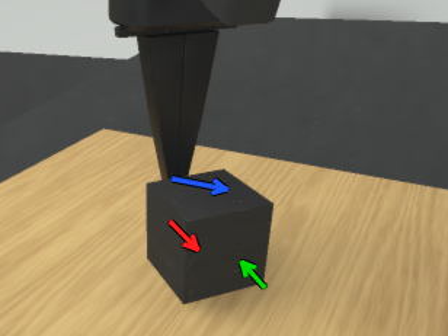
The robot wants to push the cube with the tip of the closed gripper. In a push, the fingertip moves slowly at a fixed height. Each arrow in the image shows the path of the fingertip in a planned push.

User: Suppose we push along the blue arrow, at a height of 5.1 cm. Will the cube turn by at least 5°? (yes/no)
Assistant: yes
